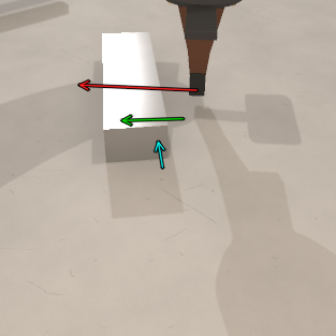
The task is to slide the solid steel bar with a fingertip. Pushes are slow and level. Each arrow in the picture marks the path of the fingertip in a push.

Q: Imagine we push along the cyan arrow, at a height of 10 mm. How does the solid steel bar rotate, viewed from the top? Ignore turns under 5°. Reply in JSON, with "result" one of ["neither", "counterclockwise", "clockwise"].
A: {"result": "neither"}
